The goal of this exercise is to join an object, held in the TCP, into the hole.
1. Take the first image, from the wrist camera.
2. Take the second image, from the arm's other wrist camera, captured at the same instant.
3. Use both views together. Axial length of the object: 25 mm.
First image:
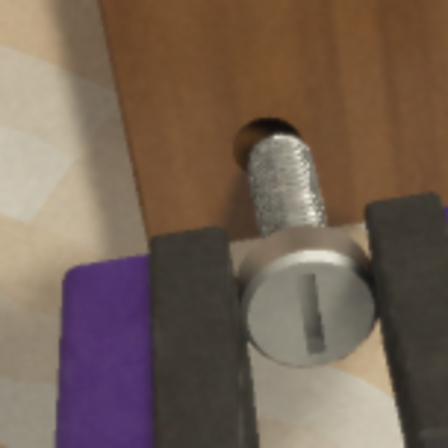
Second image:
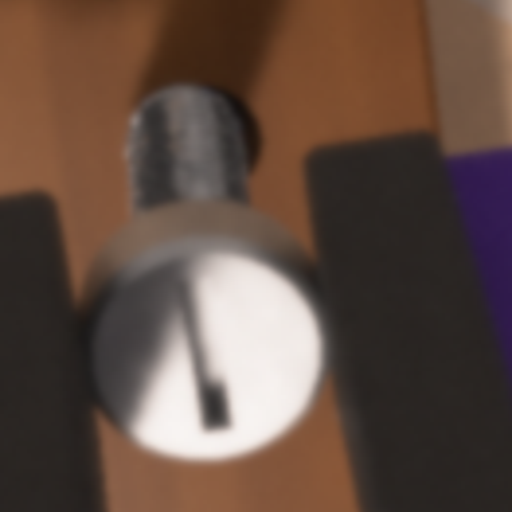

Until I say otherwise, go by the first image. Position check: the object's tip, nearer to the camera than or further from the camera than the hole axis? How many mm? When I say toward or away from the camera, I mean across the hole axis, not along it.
Further, 0.9 mm

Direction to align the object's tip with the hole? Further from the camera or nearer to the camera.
Nearer

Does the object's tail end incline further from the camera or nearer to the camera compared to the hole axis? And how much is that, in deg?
Nearer, 2°

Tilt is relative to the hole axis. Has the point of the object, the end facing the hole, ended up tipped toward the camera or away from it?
Away from it

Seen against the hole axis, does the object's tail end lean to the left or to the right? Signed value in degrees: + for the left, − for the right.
-1

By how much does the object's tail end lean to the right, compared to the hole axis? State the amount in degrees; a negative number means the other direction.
+1
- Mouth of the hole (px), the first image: [267, 147]
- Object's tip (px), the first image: [279, 162]
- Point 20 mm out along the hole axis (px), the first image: [286, 273]
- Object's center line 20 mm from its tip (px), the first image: [304, 281]
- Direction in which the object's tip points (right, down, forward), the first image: [-0.16, -0.57, 0.81]
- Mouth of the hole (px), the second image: [201, 143]
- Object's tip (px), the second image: [183, 137]
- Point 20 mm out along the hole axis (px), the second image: [229, 300]
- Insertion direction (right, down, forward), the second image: [-0.12, -0.43, 0.90]
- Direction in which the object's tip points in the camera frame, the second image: [-0.10, -0.46, 0.88]
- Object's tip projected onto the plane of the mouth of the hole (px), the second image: [182, 129]
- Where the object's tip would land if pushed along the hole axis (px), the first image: [278, 155]

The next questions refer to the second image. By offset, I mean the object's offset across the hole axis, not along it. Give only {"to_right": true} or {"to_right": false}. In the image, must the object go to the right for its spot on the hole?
{"to_right": true}

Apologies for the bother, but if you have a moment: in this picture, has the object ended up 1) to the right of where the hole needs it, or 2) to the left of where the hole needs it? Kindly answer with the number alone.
2

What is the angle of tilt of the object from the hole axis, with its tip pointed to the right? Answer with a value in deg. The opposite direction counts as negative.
+1
